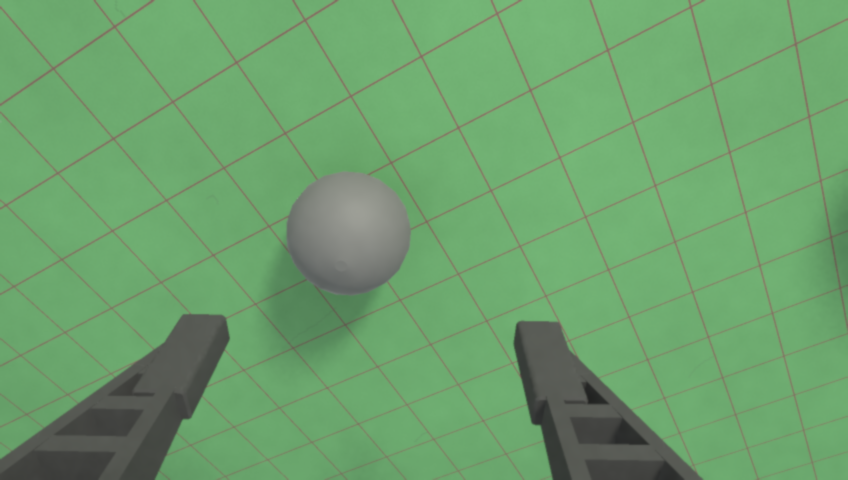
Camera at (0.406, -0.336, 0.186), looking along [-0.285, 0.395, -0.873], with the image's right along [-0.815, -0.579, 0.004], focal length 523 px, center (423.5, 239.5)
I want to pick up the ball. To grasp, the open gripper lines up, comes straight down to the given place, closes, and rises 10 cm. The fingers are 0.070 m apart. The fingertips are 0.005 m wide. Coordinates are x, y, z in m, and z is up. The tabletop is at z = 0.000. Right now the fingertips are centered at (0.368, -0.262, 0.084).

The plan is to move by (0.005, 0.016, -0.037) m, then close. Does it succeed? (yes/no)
no

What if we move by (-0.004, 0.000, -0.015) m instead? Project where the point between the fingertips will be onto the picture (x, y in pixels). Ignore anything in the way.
(390, 302)

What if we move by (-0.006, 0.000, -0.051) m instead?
(401, 241)

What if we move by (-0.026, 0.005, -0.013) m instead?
(443, 354)

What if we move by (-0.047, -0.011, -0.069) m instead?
(507, 251)
